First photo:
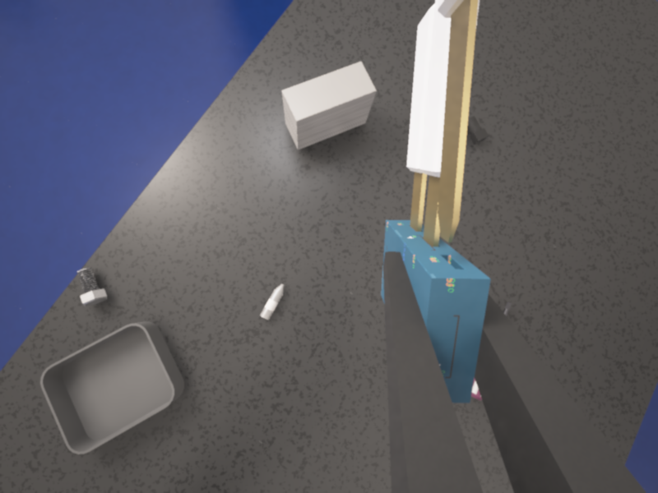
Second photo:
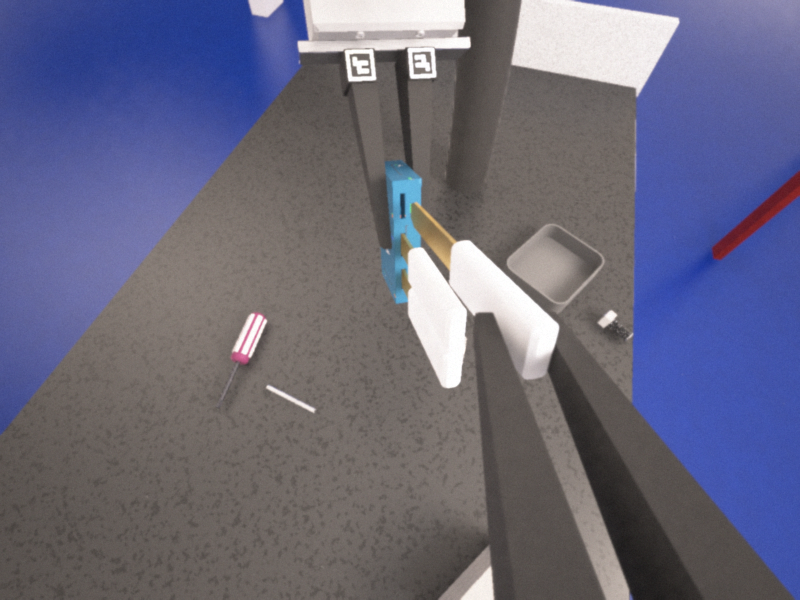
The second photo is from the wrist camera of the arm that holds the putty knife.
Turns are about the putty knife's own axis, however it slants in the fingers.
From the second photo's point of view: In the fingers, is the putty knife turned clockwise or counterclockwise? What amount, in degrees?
0°
